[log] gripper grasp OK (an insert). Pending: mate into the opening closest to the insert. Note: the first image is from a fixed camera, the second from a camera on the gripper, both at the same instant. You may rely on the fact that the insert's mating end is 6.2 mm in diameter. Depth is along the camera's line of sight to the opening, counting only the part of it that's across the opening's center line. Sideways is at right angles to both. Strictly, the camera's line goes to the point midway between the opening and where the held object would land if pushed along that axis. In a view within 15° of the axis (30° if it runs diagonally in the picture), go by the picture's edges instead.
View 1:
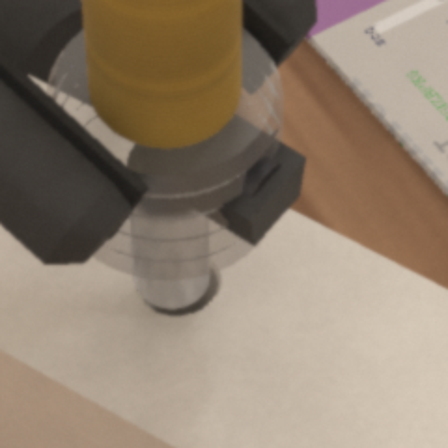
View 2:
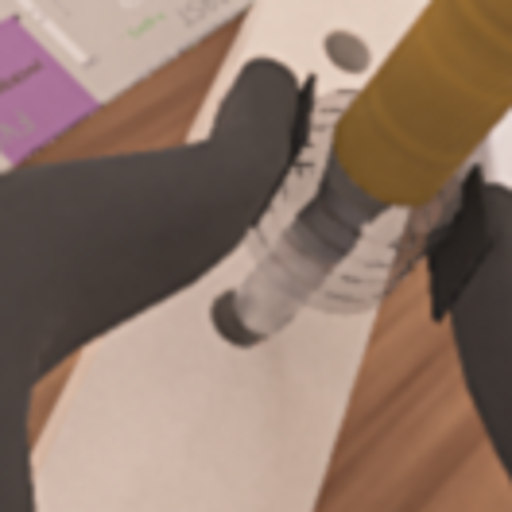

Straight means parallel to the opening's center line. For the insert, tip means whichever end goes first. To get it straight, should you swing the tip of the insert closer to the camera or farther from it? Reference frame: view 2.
farther
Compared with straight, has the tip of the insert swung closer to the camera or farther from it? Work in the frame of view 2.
closer
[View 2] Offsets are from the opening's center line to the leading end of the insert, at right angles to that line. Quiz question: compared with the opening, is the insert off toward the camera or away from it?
Away from it
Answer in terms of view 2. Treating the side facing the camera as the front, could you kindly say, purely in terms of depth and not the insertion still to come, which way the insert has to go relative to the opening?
Toward the front
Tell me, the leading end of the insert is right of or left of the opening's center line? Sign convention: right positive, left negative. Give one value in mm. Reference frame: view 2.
+1
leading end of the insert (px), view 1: (171, 278)
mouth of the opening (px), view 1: (178, 283)
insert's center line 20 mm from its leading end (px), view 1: (166, 131)
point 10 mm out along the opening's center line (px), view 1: (163, 202)
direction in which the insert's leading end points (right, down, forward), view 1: [-0.11, 0.48, 0.87]
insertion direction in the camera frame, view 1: [0.01, 0.58, 0.81]
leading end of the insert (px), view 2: (260, 309)
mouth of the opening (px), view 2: (241, 316)
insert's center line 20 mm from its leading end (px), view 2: (356, 193)
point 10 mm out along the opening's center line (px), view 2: (279, 272)
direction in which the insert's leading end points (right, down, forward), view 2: [-0.50, 0.62, 0.60]
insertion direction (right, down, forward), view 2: [-0.43, 0.53, 0.73]
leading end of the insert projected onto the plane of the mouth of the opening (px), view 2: (252, 317)
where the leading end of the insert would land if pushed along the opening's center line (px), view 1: (174, 294)
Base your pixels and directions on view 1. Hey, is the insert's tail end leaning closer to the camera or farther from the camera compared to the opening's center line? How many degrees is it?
7.9° closer
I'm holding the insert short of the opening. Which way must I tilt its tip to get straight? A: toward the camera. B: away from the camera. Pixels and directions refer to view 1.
A
